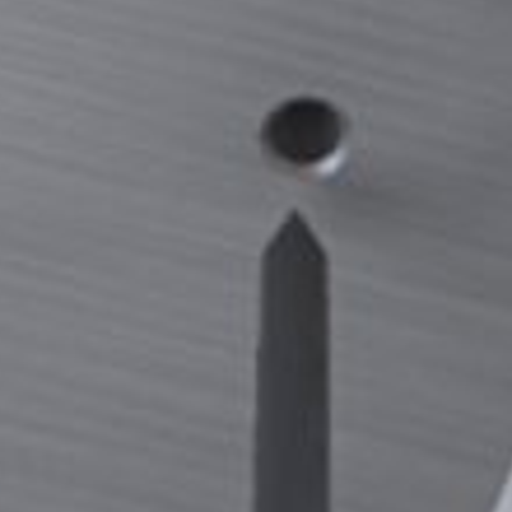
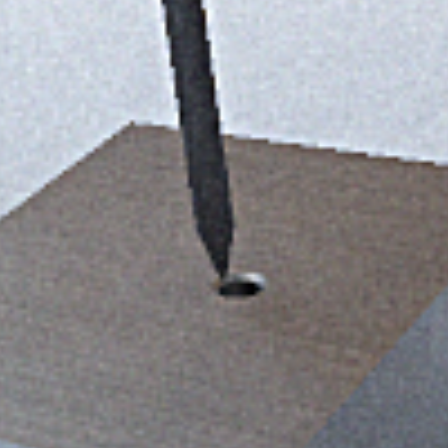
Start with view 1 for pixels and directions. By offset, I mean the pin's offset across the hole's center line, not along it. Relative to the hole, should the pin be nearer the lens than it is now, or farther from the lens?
Nearer
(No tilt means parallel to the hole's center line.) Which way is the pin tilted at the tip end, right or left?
Right
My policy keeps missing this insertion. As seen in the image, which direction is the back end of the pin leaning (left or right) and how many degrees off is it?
Left, 2 degrees
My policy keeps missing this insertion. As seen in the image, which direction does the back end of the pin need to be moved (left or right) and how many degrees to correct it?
Right, 2 degrees
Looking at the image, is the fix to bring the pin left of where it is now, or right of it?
The fix is to bring it right.
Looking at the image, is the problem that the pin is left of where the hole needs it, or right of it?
It's left of it.
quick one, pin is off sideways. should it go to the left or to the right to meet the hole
to the right
